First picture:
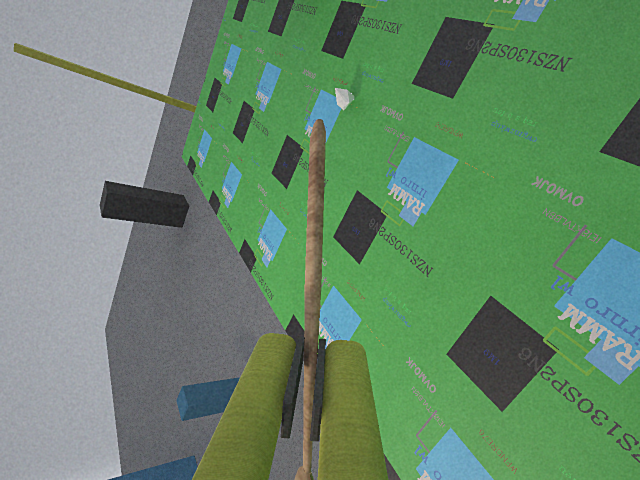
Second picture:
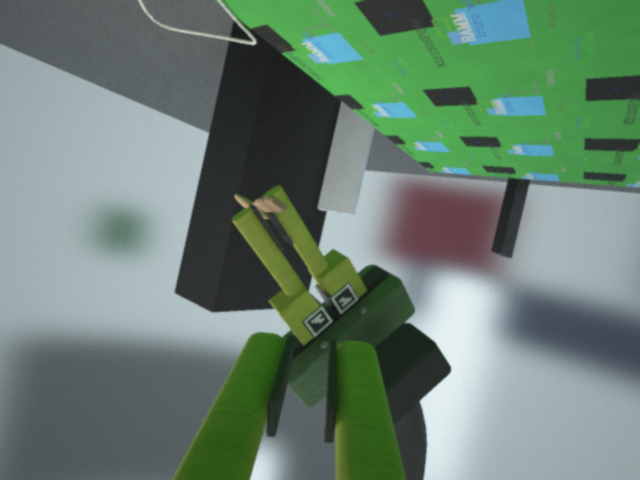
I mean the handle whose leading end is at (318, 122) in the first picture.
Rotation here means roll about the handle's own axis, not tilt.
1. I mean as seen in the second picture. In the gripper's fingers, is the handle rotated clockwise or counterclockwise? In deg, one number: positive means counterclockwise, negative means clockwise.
19
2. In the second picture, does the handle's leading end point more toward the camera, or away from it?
Toward
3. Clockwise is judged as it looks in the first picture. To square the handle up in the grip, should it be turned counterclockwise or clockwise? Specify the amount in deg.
Counterclockwise, 19 deg
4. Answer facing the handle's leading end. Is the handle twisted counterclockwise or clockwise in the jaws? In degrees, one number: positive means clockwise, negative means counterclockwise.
-19
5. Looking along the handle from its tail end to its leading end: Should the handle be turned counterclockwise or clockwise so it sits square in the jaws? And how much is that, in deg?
Counterclockwise, 19 deg
